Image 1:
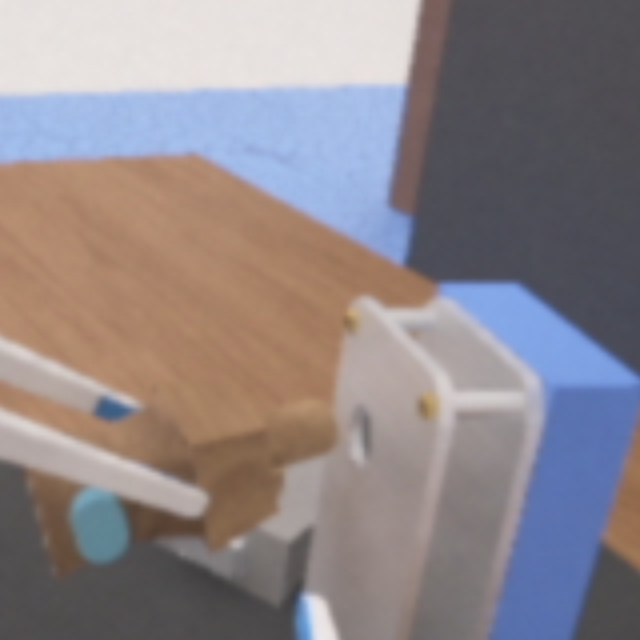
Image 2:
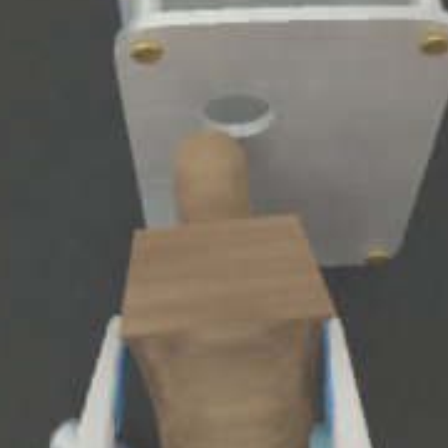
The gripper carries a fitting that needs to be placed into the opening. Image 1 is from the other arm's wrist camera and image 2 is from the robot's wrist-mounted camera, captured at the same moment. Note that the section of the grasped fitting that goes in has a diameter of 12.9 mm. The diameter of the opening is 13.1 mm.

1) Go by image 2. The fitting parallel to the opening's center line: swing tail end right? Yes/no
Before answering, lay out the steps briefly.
Tip at (205, 140)
50 mm back along its center line: (237, 423)
If it were straight, that would be at (216, 412)
The difference has a component of 19.2 px right
At about 6.19 px/mm, that's 19.2 / 6.19 = 3.1 mm
Its tail end leans asin(3.1 / 50) = 4° that way, so its tip points left
Answer: No
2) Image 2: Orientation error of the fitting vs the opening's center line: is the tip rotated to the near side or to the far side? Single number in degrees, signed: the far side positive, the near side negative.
-15
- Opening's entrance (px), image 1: (360, 435)
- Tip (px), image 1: (330, 423)
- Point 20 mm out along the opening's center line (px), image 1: (271, 437)
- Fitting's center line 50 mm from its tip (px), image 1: (116, 485)
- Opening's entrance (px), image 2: (236, 117)
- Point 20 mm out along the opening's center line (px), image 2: (241, 213)
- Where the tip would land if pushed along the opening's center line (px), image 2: (204, 116)
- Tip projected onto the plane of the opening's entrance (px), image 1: (352, 423)
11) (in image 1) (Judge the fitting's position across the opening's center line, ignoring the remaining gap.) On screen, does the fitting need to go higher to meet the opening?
No
